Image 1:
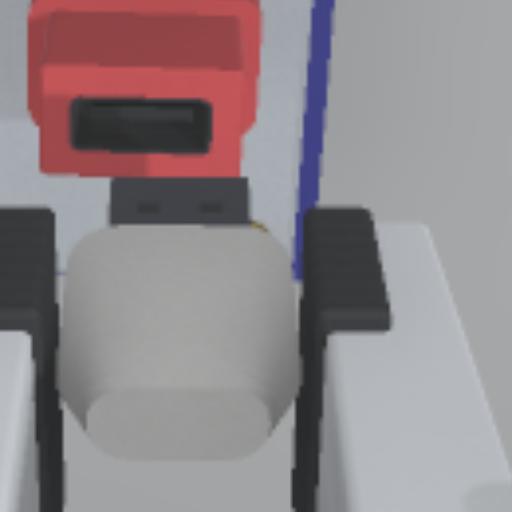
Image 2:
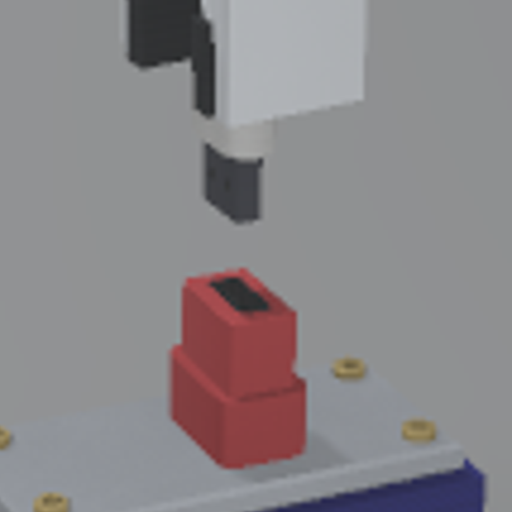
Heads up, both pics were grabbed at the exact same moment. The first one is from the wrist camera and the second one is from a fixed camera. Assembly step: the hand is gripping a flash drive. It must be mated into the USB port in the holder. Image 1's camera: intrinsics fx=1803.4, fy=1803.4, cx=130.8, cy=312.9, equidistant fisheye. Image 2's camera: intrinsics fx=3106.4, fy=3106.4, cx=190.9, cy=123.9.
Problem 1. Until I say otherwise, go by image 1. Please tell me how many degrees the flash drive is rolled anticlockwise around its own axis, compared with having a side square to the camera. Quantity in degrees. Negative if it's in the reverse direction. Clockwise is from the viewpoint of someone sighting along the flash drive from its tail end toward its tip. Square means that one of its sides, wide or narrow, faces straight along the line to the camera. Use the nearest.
0
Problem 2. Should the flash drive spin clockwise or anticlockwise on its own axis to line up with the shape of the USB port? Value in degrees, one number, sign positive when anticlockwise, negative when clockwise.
-2
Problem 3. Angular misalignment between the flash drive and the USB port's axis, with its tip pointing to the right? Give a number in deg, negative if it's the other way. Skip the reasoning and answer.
0
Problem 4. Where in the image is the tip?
(179,197)
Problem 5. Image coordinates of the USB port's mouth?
(141,125)
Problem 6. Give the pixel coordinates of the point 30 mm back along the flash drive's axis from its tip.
(178,398)
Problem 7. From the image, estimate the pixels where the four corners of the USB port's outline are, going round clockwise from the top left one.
(74,99), (209,103), (206,151), (73,147)
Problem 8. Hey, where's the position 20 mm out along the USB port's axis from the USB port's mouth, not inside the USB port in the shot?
(136,233)
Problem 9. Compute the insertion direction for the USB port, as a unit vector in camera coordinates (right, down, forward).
[0.03, -0.55, 0.84]
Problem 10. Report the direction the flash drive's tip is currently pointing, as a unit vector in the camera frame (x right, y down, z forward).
[0.03, -0.55, 0.84]
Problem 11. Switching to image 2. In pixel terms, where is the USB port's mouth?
(239,295)
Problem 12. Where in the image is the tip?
(231,209)
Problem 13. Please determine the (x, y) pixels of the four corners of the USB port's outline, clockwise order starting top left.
(208,282), (236,277), (271,307), (242,313)
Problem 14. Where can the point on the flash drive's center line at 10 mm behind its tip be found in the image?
(232,151)
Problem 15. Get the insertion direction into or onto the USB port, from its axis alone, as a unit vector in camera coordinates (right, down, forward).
[-0.02, 0.93, 0.37]
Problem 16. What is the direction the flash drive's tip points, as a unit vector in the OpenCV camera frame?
[-0.02, 0.93, 0.37]
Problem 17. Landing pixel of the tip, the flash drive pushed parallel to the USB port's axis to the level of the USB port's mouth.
(229,286)
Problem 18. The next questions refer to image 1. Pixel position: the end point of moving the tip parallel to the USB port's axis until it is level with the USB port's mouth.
(180,126)
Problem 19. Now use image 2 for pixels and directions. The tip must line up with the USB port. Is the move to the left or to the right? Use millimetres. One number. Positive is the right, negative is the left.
1.6
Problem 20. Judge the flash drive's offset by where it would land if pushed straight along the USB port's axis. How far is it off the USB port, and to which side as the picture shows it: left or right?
1.6 mm to the left
